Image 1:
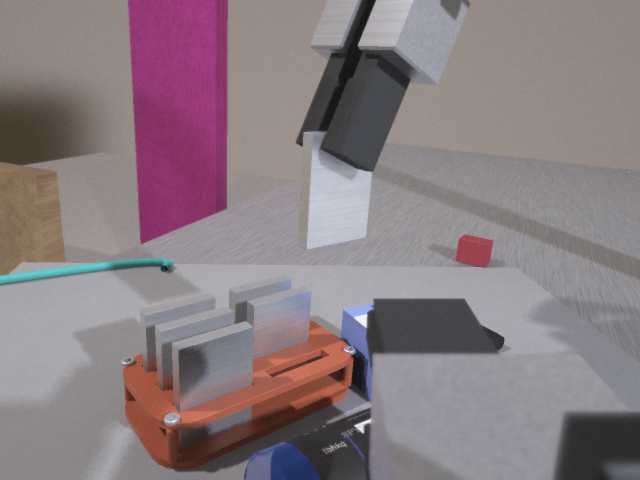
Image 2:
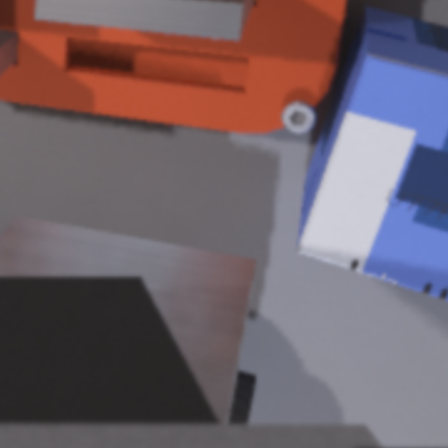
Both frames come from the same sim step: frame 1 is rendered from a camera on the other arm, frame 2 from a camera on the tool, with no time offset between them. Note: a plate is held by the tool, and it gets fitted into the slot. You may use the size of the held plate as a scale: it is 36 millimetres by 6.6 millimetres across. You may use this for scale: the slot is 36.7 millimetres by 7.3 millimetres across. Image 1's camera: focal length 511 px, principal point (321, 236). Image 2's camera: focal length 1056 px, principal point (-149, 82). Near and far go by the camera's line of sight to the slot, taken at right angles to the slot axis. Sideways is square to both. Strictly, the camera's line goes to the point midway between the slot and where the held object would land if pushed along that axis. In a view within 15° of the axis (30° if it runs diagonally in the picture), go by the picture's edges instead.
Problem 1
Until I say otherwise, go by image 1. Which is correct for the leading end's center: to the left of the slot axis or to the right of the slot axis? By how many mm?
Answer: 13.2 mm right

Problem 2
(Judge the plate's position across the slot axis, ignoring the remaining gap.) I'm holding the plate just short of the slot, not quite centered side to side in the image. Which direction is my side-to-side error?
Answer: Rightward.

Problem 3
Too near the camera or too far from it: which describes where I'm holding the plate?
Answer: Too near the camera.
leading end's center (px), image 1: (333, 241)
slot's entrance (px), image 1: (298, 361)
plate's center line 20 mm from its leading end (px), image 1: (336, 199)
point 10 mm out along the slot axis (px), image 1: (299, 344)
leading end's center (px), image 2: (128, 255)
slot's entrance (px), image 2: (153, 64)
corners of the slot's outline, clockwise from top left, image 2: (67, 37), (249, 57), (245, 92), (65, 70)
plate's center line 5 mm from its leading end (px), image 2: (122, 269)
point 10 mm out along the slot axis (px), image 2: (145, 77)
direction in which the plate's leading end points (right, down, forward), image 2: [0.41, -0.28, 0.87]
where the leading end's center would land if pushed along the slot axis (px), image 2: (188, 118)
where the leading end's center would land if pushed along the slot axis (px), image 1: (323, 367)

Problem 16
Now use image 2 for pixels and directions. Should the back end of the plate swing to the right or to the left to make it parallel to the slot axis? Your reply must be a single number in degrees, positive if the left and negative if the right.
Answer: 0
